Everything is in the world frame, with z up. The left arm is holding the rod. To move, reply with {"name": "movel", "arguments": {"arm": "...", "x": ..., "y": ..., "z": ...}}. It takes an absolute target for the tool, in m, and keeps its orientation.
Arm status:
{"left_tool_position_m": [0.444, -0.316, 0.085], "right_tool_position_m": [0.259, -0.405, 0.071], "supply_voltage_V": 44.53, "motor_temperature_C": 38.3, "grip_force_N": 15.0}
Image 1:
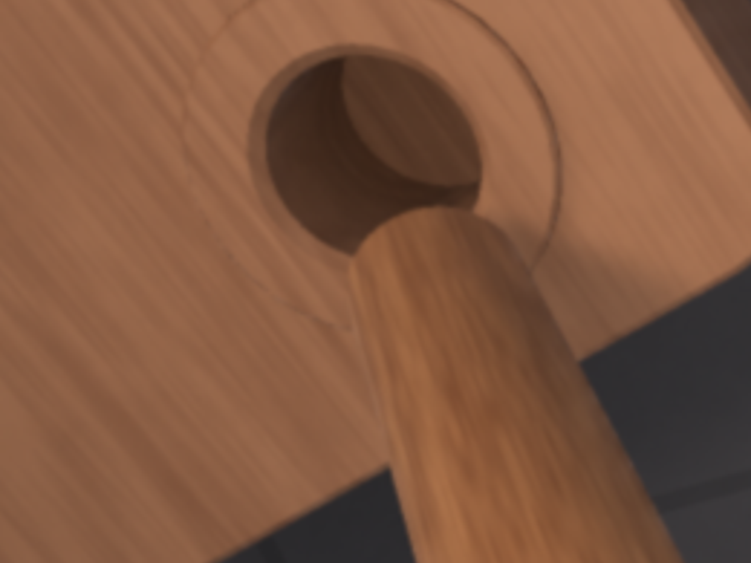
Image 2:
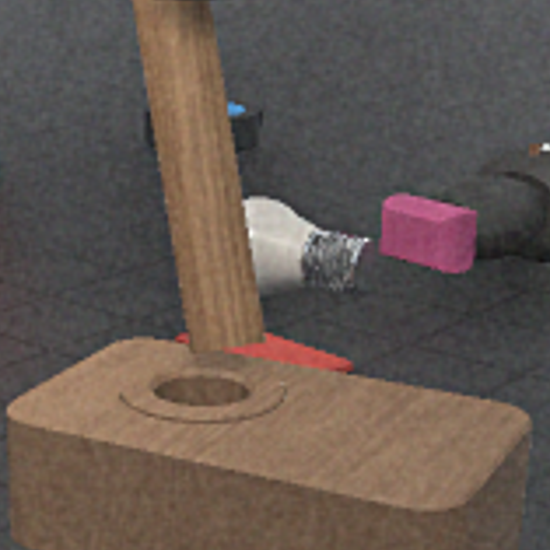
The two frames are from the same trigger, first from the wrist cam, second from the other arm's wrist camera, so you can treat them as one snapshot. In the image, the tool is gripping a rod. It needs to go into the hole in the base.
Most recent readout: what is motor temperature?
38.3 C
